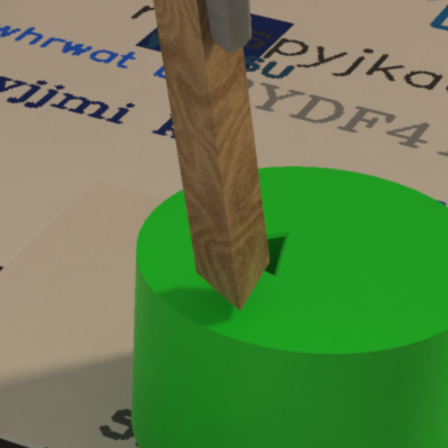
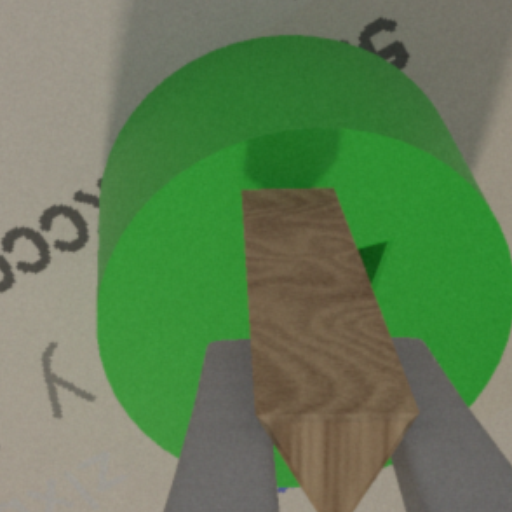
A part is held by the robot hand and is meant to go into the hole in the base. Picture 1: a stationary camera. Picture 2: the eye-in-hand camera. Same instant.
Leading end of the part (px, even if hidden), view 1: (235, 283)
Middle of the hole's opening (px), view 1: (257, 250)
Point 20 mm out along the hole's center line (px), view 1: (264, 147)
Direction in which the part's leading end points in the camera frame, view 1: [0.12, 0.73, 0.67]
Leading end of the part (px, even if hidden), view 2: (287, 214)
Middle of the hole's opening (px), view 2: (348, 277)
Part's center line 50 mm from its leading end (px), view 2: (312, 337)
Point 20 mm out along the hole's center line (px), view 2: (372, 356)
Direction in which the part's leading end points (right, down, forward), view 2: [0.02, -0.36, 0.93]
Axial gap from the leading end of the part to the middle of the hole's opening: 2 mm
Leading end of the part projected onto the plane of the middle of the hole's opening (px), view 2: (285, 206)
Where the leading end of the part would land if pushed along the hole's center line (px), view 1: (235, 294)
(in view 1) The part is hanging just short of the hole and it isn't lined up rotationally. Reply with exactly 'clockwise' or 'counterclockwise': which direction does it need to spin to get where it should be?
counterclockwise
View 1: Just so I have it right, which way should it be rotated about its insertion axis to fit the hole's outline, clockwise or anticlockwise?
Anticlockwise
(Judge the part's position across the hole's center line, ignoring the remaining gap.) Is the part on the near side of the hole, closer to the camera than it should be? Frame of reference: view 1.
Yes
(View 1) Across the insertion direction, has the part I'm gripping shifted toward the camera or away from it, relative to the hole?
It has shifted toward the camera.
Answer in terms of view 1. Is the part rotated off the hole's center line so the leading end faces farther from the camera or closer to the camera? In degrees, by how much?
Farther, 12 degrees
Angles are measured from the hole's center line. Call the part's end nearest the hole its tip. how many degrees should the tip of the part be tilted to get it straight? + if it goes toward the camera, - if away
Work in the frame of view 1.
+12°
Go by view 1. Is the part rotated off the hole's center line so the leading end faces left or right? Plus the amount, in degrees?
Right, 8 degrees
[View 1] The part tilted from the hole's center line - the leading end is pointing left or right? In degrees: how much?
Right, 8 degrees
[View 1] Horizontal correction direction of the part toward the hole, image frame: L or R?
R
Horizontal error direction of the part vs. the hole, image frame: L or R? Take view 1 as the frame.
L
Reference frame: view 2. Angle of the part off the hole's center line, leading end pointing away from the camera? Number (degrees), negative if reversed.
14
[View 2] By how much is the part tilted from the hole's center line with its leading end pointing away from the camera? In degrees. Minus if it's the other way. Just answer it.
14
